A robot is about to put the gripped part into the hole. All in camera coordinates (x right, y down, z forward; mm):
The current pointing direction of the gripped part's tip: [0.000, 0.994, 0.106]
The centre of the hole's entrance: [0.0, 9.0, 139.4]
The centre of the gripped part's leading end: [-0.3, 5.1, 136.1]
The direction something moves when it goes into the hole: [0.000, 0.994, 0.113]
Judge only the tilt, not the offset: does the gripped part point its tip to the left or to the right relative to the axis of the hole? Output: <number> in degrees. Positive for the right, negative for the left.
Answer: 0

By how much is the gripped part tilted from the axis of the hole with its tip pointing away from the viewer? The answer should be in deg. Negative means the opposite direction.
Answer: 0

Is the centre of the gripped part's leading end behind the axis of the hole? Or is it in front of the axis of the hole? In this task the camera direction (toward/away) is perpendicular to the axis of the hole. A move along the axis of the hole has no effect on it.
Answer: in front

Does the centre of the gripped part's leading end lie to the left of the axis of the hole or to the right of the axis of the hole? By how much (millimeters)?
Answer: left, 0.2 mm
